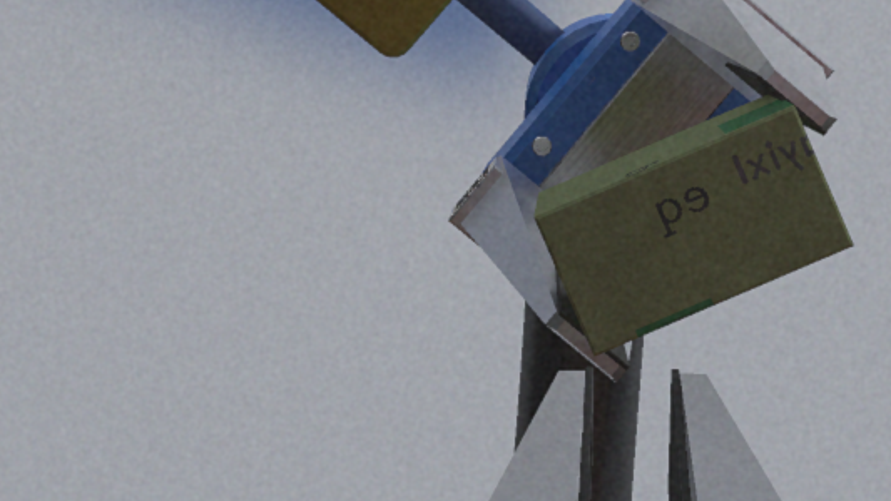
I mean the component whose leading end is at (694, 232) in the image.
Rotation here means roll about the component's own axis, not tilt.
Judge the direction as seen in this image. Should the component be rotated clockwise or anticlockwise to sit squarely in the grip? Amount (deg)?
26.7° anticlockwise
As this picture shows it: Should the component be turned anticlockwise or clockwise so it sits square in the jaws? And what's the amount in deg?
26.7° anticlockwise
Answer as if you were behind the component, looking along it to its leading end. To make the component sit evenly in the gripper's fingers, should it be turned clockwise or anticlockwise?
clockwise
